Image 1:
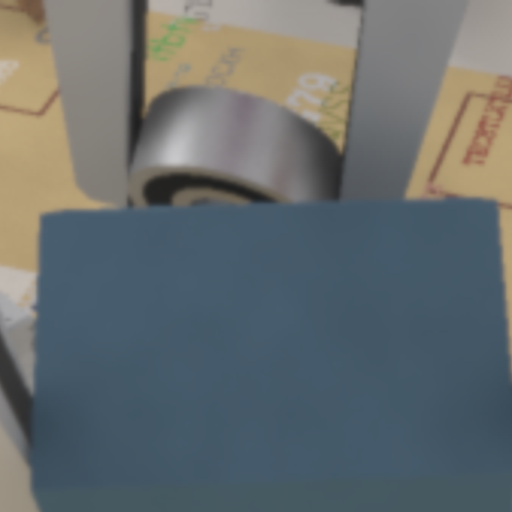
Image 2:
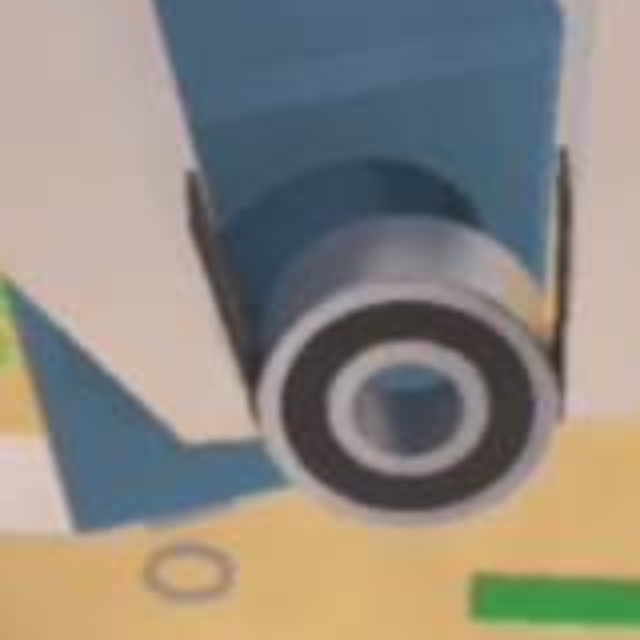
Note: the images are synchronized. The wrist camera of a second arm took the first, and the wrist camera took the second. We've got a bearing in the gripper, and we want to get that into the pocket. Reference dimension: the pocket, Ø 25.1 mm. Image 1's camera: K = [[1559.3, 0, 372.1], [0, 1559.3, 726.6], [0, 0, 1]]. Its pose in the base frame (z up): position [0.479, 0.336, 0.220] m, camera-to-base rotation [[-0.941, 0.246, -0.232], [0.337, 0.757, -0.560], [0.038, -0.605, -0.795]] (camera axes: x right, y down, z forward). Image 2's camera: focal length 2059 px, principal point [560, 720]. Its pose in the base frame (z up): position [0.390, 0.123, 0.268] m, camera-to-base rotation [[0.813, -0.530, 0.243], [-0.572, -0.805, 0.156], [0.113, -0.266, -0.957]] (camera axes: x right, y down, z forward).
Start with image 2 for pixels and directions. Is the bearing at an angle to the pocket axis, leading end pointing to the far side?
yes
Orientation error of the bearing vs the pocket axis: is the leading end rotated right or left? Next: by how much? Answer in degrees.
right, 12°
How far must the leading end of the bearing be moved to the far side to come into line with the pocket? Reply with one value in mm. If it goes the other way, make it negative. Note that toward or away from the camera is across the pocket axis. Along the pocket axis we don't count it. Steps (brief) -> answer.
Image 2: leading end at [406, 344], pocket at [344, 277]
Image 1: leading end at [227, 216], pocket at [247, 314]
Let g be the gap along the axis, d the offset away from image 2's camera, and s the offset to the right in image 2
s ≈ 2.7 mm
In image 2 it looks 6.9 mm out along the axis: 0.73 g + 0.69 d - 0.01 s = 6.9
In image 1 it looks 11.1 mm out along the axis: 0.83 g - 0.55 d + 0.11 s = 11.1
Solving: g = 11.6 mm, d = -2.2 mm
So: 2.2
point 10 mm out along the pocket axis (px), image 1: [246, 242]
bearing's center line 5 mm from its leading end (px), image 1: [237, 176]
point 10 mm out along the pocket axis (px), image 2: [378, 359]
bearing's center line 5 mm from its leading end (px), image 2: [407, 378]
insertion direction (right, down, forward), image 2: [-0.34, -0.80, 0.50]
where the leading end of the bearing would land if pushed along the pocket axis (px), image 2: [365, 249]
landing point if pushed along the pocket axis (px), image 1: [228, 300]
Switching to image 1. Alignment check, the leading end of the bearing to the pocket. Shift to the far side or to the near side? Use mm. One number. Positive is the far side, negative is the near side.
2.6
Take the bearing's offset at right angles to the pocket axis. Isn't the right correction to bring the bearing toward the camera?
No
